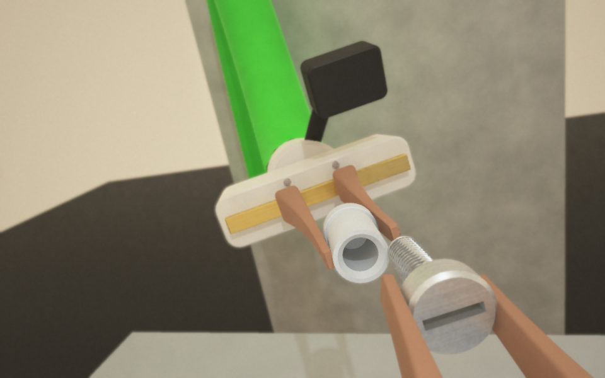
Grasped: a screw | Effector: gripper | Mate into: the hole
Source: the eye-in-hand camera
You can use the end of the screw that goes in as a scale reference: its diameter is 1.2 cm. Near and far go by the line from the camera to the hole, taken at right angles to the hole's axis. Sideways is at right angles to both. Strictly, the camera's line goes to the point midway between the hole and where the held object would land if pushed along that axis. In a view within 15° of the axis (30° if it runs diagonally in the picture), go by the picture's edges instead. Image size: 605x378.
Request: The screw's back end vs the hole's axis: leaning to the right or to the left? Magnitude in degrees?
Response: 1° right
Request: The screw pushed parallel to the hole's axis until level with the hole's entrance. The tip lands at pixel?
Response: [402, 250]
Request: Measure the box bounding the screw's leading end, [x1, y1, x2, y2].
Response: [387, 235, 418, 266]
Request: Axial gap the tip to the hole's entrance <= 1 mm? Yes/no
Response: Yes
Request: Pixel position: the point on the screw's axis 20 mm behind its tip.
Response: [421, 274]
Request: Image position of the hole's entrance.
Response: [361, 256]
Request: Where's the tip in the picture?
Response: [403, 251]
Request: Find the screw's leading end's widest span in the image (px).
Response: 32
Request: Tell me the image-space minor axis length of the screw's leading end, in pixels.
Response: 30
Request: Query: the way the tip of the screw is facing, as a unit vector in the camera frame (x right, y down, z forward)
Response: [-0.03, -0.20, 0.98]
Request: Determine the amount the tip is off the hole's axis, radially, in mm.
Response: 15
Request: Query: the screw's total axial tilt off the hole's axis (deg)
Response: 1
